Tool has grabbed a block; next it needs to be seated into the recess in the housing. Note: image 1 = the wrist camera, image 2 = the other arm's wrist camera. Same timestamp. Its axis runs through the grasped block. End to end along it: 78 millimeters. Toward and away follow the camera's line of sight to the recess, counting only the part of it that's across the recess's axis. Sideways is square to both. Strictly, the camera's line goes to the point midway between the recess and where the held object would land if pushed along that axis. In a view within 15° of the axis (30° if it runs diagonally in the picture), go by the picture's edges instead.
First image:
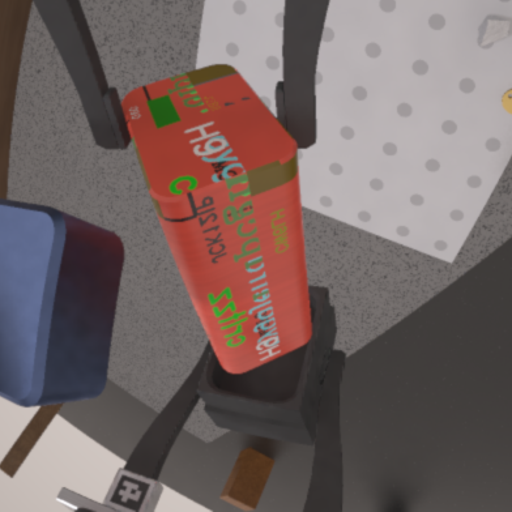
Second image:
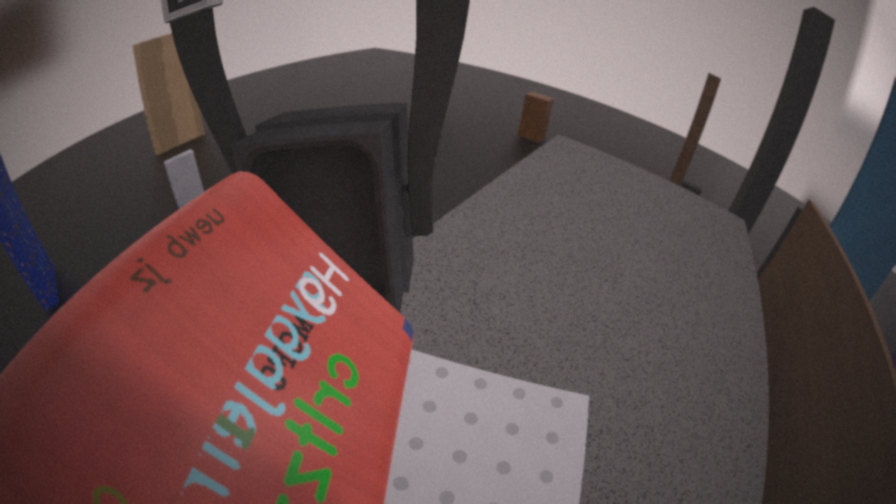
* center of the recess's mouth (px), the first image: (265, 337)
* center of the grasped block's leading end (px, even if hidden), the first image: (244, 304)
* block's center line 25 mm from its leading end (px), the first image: (232, 260)
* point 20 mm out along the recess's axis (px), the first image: (255, 309)
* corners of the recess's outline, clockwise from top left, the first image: (242, 282), (319, 292), (292, 402), (206, 385)
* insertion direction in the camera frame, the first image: [0.04, 0.75, 0.66]
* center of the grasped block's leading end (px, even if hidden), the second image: (290, 294)
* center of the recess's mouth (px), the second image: (316, 240)
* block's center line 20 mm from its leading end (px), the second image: (246, 365)
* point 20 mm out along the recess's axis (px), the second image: (290, 285)
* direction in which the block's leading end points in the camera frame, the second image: [0.05, -0.51, 0.86]
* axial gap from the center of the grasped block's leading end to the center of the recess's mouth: 25.4 mm
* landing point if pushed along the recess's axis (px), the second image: (324, 234)
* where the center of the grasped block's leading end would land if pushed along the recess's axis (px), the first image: (257, 340)
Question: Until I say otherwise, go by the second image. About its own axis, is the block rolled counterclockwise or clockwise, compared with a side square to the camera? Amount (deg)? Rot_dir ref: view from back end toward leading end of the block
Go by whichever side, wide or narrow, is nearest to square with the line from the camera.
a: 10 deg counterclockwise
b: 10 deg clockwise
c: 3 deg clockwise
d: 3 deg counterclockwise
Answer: b
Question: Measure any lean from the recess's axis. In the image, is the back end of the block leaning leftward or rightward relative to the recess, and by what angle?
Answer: Leftward, 3°
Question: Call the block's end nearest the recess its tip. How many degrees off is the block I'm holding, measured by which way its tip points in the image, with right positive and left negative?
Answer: 3°
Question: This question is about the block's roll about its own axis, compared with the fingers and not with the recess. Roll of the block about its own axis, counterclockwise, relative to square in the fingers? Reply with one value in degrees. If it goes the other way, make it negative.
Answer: 31
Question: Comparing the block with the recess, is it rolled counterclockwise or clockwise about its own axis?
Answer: counterclockwise
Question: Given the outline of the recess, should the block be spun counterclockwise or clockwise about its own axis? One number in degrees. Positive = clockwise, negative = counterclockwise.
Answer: 40
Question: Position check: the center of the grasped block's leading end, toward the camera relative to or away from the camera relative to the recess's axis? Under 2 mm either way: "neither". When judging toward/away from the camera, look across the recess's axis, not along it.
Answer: toward
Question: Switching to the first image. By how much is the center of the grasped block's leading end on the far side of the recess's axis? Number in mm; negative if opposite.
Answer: -0.2
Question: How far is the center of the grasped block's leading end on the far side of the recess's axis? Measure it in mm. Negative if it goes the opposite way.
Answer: -0.2
